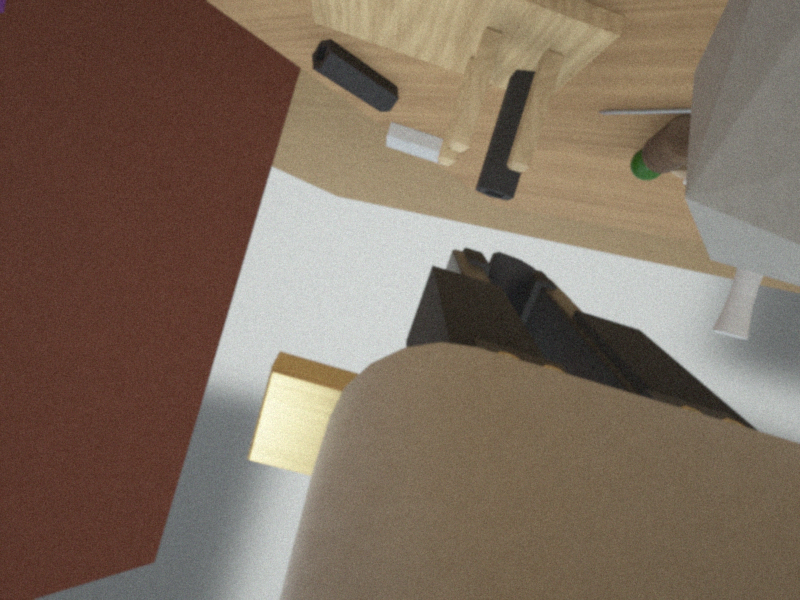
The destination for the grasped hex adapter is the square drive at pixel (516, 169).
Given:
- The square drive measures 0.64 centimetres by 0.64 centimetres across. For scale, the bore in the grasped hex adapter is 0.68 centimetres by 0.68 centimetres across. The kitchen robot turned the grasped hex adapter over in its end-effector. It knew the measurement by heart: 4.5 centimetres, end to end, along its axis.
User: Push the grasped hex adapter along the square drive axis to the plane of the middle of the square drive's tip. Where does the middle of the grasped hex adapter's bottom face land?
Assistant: [539, 178]

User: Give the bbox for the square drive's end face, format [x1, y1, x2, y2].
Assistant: [507, 166, 526, 173]

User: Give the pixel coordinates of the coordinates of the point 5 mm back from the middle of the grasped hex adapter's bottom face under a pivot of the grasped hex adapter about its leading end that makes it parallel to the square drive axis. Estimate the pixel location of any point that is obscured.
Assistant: [509, 274]

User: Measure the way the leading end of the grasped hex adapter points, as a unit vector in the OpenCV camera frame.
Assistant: [0.41, -0.91, -0.01]

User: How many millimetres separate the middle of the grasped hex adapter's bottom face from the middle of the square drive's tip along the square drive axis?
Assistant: 29.0 mm

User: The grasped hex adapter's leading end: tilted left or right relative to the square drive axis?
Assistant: right

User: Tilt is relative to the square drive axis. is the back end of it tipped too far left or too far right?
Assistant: left

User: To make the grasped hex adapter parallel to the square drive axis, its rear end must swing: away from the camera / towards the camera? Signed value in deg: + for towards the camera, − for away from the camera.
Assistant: -2

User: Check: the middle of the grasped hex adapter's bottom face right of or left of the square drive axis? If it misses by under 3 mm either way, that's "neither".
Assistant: right

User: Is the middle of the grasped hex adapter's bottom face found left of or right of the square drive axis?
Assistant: right

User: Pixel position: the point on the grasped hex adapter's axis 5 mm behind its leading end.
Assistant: [507, 273]

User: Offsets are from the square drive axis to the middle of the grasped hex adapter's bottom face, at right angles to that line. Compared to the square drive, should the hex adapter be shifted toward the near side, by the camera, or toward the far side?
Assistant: Toward the near side, 2.9 mm.

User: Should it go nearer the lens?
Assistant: Yes

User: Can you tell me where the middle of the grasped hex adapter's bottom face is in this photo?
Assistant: [513, 259]
